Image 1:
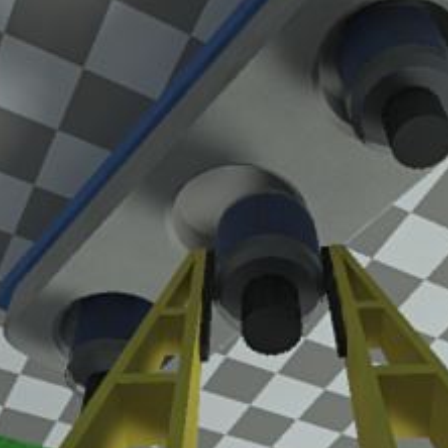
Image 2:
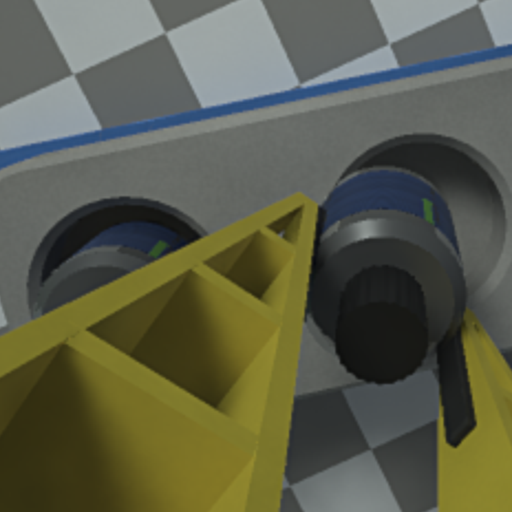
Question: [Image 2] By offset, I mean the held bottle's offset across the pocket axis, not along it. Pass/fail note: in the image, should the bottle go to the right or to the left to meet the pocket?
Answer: To the right
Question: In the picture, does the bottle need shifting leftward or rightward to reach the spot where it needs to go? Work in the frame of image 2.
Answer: It needs shifting rightward.
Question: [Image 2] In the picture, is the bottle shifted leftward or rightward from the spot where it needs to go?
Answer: It's shifted leftward.
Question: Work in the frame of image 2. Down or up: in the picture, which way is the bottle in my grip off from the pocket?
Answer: up
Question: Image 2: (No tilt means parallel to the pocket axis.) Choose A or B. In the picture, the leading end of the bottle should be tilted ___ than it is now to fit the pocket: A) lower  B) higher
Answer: A
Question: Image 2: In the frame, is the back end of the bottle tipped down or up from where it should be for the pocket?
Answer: down
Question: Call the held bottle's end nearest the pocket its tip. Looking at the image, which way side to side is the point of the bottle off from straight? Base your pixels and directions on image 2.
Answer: Right
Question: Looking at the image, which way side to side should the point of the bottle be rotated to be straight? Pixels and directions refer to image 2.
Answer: Left
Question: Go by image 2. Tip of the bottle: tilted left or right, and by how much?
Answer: Right by 5.6°
